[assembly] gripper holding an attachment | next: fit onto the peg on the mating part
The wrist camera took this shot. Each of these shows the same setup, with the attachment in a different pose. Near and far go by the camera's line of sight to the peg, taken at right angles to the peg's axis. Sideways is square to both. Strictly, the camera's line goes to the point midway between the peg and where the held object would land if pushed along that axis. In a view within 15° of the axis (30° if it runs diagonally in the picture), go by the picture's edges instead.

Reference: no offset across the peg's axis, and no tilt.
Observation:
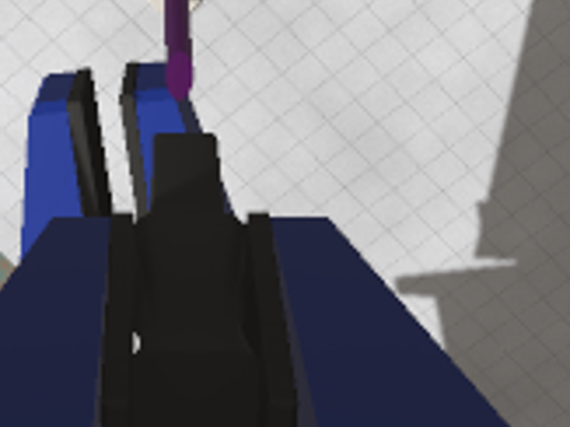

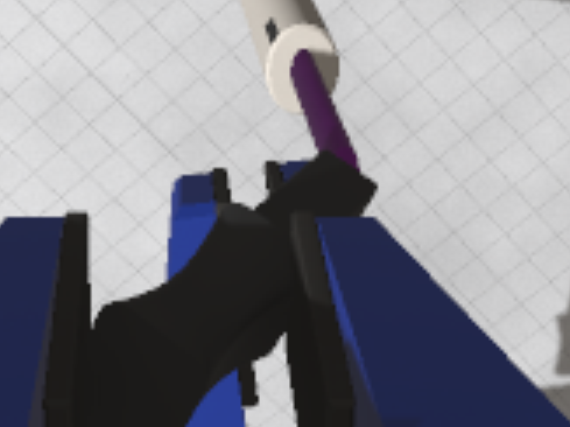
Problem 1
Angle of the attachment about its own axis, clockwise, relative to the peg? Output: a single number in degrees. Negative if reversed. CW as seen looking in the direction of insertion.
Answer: 24
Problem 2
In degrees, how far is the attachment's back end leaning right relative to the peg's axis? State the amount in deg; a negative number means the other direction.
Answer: -31
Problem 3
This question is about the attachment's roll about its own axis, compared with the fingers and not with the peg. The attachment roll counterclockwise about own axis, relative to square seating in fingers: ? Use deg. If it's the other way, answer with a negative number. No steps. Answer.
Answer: -24

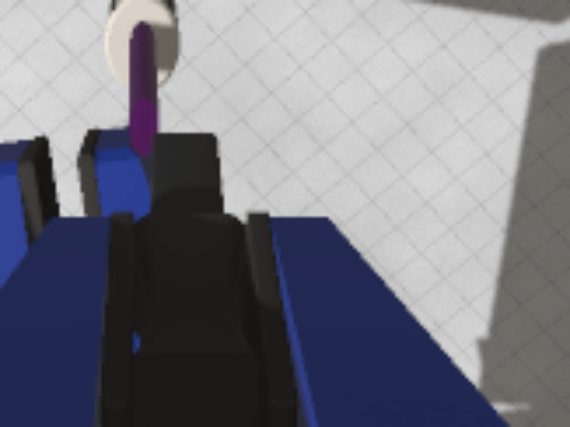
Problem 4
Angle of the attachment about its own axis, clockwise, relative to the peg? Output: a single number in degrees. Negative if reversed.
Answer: 0
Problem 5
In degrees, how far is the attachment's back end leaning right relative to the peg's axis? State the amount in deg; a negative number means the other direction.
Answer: -1
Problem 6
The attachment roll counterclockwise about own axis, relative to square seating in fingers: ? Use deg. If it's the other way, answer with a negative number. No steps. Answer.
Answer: 0

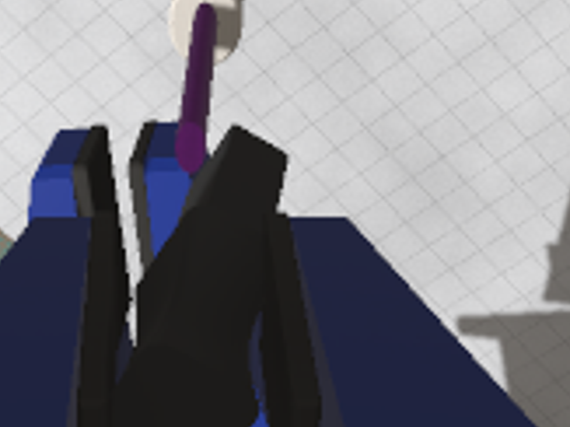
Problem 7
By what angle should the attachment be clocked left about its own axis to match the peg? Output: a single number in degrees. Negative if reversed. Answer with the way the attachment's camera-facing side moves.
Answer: 28
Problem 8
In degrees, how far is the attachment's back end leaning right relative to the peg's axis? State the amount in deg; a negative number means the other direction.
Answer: -6
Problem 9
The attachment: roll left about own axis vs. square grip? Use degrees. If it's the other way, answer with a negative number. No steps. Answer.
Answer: -28

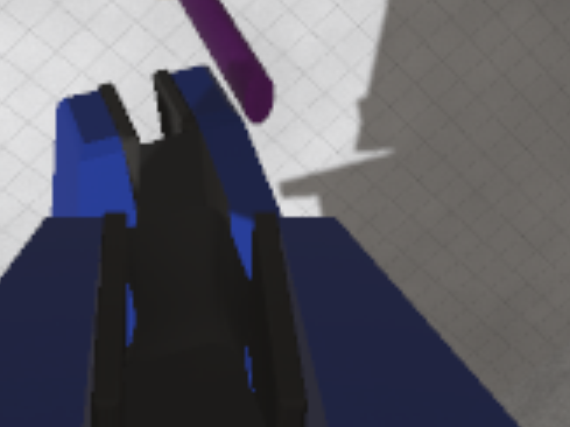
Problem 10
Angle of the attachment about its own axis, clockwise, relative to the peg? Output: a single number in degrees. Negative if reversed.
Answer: -20
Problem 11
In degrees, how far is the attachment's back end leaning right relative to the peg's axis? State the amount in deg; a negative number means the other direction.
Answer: -11
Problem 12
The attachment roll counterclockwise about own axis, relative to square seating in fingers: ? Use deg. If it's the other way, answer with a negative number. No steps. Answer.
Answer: 20

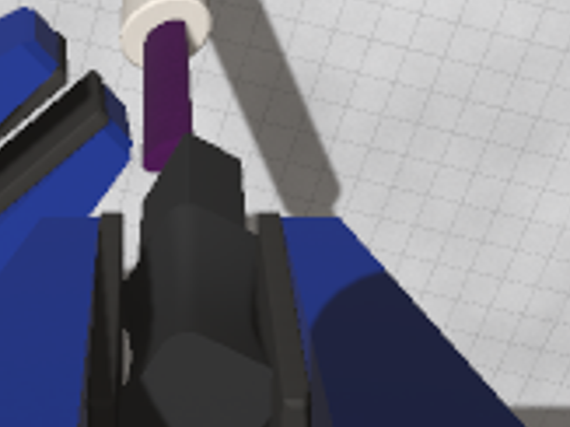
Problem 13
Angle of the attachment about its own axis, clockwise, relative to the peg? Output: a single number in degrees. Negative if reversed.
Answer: -29
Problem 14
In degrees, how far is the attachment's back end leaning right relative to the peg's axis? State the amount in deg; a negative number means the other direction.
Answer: -1
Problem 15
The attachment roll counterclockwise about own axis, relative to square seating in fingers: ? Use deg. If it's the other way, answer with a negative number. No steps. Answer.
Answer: -29

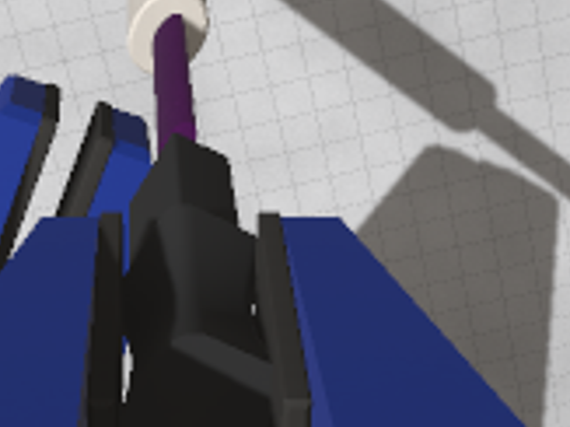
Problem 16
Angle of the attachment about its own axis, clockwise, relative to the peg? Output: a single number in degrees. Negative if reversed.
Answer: 0
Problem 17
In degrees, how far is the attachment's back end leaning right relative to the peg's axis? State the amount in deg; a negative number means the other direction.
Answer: 0
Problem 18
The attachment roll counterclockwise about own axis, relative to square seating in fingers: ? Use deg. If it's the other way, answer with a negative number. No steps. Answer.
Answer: -29

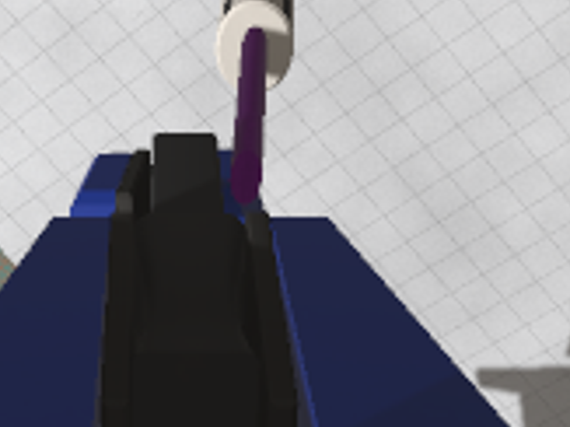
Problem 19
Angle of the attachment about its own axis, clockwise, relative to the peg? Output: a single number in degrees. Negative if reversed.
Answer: -2
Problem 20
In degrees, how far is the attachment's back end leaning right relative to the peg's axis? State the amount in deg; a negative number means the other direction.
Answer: 6
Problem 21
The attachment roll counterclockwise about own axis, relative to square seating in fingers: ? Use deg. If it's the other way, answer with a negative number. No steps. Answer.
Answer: 0
